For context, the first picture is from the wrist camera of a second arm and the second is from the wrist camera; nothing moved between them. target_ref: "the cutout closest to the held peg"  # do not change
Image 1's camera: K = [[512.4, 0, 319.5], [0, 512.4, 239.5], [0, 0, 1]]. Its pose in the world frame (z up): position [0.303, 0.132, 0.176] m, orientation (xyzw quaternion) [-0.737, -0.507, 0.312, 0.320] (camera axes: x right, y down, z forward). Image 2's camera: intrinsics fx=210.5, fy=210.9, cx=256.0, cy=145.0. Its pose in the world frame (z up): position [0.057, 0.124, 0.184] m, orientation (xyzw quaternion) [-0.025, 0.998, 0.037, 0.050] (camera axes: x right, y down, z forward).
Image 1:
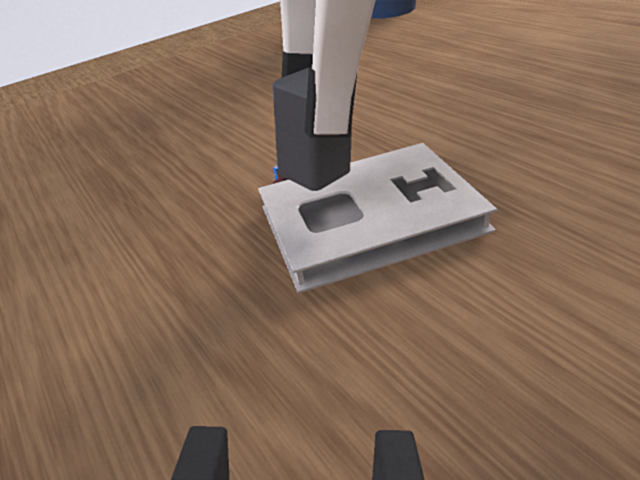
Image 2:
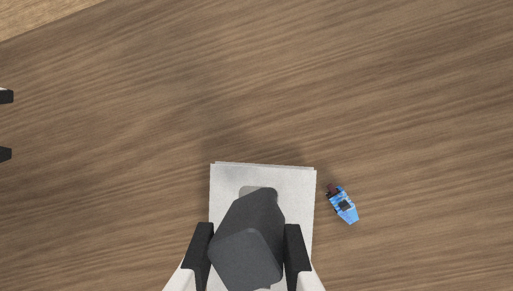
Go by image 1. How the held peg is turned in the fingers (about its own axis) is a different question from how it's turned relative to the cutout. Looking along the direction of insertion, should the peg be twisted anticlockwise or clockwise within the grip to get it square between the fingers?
clockwise
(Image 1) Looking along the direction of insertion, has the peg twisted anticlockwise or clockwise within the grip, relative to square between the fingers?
anticlockwise
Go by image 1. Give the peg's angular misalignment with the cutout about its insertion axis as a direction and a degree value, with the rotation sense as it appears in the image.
anticlockwise 30 deg
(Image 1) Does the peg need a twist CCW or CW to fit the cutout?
It needs a 30° twist CW.
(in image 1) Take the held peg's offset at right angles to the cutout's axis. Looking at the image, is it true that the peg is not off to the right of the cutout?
Yes
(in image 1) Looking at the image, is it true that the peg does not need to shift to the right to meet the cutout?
No
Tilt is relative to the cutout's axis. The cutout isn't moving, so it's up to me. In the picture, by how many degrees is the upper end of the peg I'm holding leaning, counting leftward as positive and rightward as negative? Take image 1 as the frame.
-8°
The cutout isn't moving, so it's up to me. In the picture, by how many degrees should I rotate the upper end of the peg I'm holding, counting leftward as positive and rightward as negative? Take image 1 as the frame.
8°
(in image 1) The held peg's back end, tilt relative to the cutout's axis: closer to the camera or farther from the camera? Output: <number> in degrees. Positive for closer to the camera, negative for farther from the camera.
1
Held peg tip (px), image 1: [314, 172]
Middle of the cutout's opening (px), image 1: [330, 210]
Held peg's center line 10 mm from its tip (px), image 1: [313, 156]
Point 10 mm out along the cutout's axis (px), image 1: [327, 195]
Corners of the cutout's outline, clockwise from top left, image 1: [295, 204], [347, 189], [367, 217], [310, 234]
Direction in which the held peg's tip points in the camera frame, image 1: [0.00, 0.79, 0.61]
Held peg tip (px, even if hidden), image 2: [258, 211]
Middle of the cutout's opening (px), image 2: [257, 205]
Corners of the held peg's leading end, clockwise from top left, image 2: [231, 202], [266, 186], [285, 221], [250, 235]
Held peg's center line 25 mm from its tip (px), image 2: [252, 233]
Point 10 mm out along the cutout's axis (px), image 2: [256, 210]
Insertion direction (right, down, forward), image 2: [0.10, -0.07, 0.99]
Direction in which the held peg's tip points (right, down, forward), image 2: [0.15, -0.19, 0.97]
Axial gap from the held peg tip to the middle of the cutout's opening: 24.6 mm
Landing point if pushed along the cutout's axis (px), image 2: [261, 200]
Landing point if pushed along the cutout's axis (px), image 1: [320, 210]
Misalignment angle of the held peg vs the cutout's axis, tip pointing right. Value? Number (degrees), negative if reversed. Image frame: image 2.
1
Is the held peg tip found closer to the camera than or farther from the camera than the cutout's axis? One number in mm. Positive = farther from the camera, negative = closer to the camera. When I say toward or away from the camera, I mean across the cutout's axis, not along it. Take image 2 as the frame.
-5.4
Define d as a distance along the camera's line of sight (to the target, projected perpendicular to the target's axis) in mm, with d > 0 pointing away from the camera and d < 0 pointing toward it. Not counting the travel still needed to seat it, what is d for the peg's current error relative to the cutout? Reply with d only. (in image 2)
-5.4
